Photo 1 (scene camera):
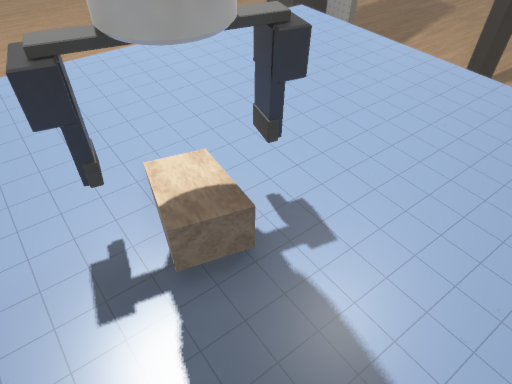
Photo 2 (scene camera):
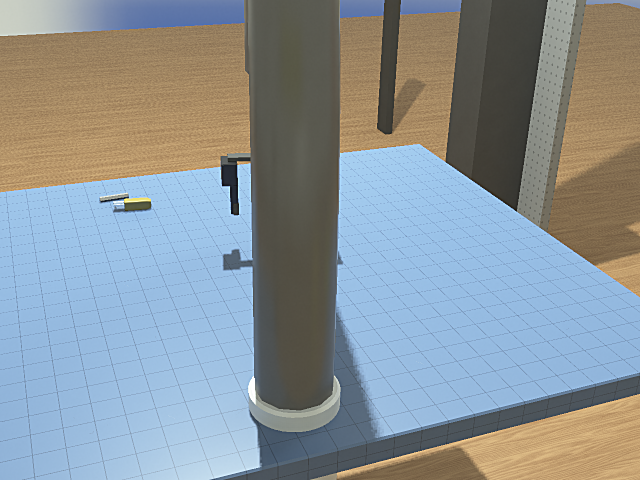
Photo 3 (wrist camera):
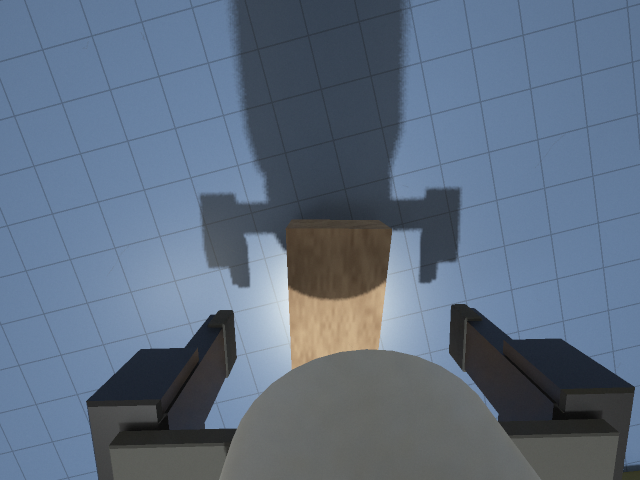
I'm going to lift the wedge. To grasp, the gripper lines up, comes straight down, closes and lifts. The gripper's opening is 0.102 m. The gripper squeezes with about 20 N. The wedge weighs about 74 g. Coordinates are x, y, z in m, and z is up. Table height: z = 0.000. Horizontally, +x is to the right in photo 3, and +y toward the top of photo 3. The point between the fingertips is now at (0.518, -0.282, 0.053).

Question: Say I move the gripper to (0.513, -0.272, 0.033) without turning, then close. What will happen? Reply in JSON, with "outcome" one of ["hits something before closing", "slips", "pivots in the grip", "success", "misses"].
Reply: {"outcome": "misses"}
